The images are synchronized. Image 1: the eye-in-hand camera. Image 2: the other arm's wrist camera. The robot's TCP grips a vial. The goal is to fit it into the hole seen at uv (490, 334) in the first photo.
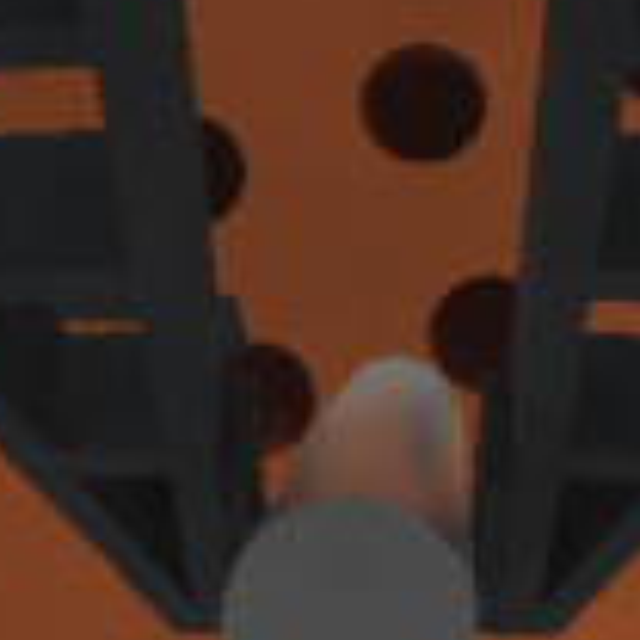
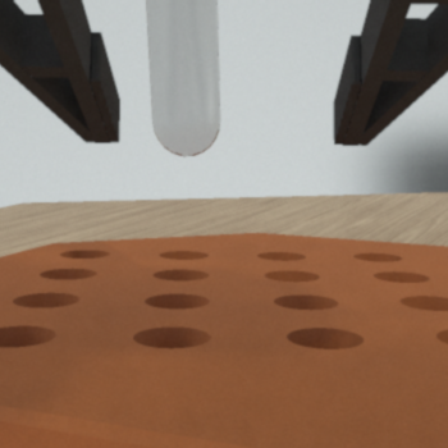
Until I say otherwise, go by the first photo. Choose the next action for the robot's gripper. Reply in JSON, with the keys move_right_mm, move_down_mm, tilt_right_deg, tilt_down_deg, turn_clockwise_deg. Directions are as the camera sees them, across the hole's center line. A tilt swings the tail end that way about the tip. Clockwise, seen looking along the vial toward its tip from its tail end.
{"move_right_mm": 9.3, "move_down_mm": -5.2, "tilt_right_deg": 0, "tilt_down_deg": 2, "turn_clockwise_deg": 0}
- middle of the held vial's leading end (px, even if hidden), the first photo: [397, 415]
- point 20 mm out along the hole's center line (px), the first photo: [495, 353]
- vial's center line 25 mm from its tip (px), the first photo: [391, 443]
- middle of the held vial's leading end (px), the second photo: [187, 156]
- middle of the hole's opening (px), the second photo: [177, 301]
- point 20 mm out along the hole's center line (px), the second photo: [176, 199]
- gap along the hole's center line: 29 mm
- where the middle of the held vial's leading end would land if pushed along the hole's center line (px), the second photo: [188, 314]
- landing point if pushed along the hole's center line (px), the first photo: [402, 381]
